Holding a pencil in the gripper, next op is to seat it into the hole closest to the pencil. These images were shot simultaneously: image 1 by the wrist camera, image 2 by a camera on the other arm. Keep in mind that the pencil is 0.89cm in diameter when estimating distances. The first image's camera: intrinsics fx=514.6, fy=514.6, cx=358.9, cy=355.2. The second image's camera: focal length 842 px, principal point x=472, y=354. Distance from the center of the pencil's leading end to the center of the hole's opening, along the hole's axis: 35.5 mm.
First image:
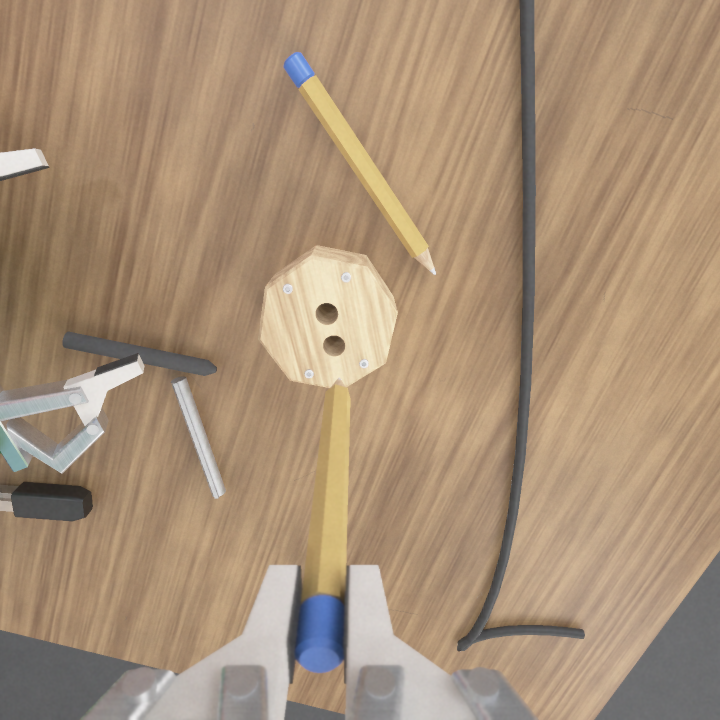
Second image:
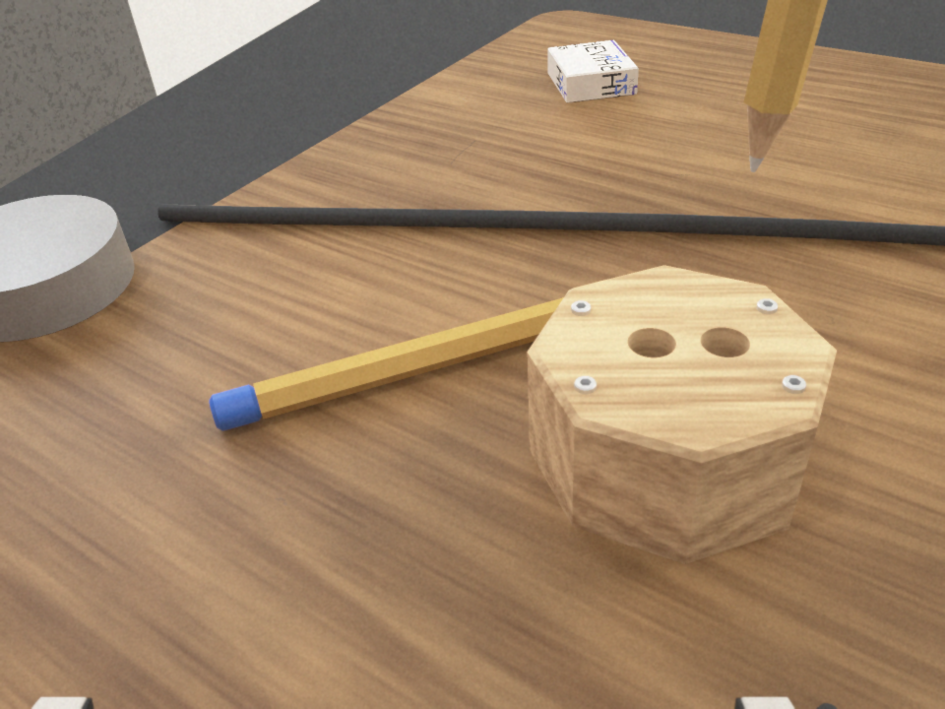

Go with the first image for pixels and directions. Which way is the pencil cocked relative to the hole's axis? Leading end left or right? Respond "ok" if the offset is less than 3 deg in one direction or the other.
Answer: ok
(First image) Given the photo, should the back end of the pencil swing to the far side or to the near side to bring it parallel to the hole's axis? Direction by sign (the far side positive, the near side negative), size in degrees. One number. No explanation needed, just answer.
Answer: -4.6
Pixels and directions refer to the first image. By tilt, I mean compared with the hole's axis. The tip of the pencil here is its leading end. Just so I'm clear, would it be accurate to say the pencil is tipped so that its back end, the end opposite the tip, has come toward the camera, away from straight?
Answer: No
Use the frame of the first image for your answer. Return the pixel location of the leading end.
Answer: x=339, y=378
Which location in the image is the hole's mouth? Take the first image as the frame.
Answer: x=334, y=345
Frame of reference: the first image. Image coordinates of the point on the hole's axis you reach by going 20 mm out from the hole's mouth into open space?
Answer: x=331, y=362
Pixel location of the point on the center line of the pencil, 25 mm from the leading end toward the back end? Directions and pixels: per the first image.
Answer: x=336, y=415
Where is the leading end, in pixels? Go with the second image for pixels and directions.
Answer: x=753, y=171
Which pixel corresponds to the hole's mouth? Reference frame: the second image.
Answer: x=725, y=342
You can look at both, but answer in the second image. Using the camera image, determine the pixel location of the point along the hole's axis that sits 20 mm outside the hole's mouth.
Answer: x=739, y=256
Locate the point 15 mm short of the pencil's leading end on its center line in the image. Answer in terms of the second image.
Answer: x=774, y=87
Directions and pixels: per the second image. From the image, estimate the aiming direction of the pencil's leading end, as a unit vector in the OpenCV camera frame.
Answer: [-0.02, 0.76, 0.65]
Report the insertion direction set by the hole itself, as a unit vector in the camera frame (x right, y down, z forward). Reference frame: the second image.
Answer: [0.06, 0.77, 0.63]
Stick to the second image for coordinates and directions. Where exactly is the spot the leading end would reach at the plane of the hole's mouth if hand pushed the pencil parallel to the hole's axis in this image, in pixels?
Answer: x=726, y=331
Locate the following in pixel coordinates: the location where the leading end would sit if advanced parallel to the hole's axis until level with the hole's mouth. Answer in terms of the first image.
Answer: x=342, y=346
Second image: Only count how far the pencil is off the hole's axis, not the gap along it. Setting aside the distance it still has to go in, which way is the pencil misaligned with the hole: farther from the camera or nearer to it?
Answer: Farther
